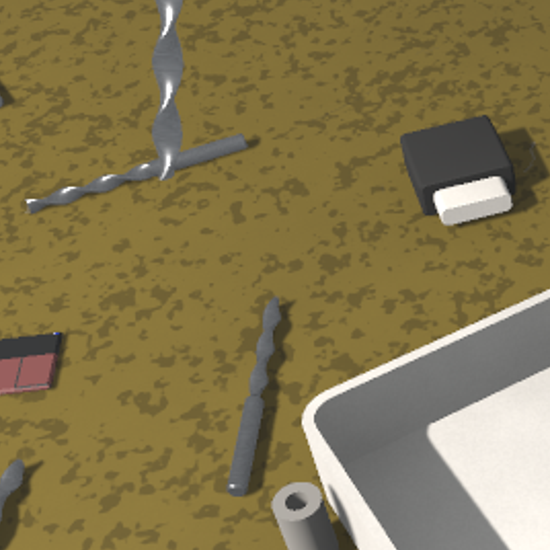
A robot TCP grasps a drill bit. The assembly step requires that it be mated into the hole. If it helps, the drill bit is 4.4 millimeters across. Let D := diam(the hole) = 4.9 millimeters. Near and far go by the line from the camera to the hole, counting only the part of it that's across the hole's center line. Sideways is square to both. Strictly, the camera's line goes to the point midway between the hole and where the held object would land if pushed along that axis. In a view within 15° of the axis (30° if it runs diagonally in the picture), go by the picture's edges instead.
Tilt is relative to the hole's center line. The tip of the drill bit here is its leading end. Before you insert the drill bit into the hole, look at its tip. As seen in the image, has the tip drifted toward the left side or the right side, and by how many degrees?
The left side, 19 degrees
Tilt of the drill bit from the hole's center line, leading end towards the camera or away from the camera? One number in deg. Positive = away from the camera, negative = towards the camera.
-9
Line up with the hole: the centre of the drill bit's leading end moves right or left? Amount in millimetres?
1.3 mm right
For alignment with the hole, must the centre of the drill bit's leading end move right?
Yes
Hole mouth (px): (296, 501)
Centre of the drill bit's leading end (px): (166, 175)
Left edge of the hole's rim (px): (285, 505)
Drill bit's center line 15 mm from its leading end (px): (167, 80)
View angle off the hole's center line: 41°
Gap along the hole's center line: 83.3 mm
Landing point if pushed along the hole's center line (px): (291, 507)
